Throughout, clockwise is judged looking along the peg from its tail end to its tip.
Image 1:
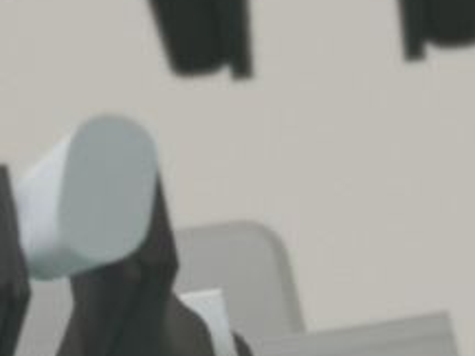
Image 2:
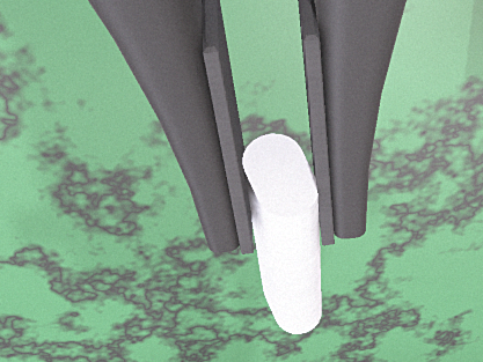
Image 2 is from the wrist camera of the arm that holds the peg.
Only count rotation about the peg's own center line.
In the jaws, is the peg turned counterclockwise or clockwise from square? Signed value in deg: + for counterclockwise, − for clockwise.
17.8

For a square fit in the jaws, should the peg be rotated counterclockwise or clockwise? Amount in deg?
Clockwise, 17.8°

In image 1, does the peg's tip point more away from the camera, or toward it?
Toward
